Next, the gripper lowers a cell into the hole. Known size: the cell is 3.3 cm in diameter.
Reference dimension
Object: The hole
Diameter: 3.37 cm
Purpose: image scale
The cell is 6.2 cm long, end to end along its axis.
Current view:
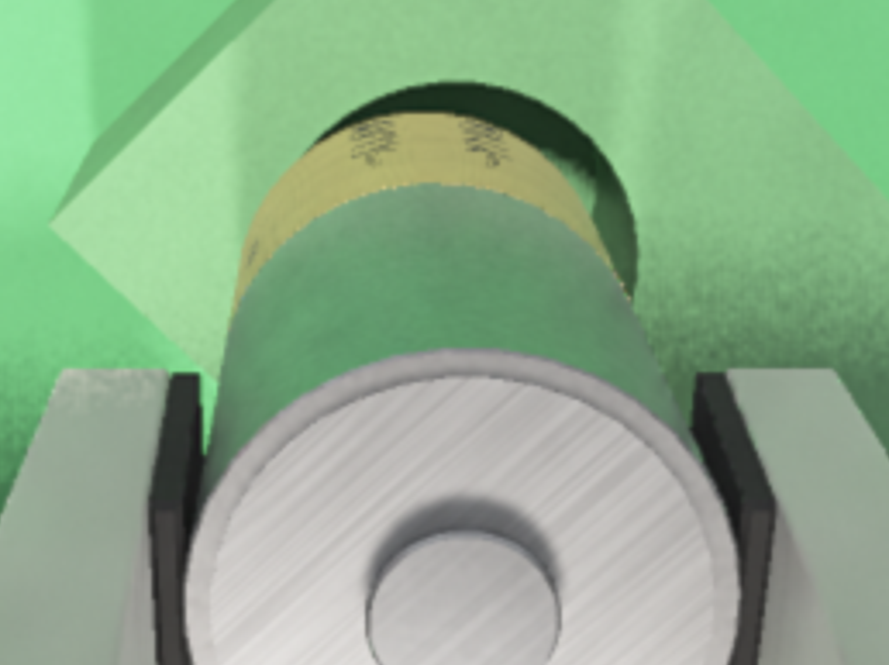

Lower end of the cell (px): (420, 293)
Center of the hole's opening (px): (451, 265)
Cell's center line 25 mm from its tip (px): (433, 393)
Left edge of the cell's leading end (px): (240, 322)
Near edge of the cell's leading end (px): (391, 115)
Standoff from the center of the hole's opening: 1.5 mm
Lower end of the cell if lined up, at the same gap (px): (452, 270)
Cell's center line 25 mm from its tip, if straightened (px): (433, 393)
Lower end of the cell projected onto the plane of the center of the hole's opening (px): (419, 288)
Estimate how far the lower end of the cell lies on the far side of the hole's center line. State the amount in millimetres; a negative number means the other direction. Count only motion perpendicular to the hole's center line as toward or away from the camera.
+1.6
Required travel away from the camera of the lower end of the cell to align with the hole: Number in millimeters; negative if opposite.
-1.6
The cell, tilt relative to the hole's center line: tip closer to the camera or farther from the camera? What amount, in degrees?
0.0°
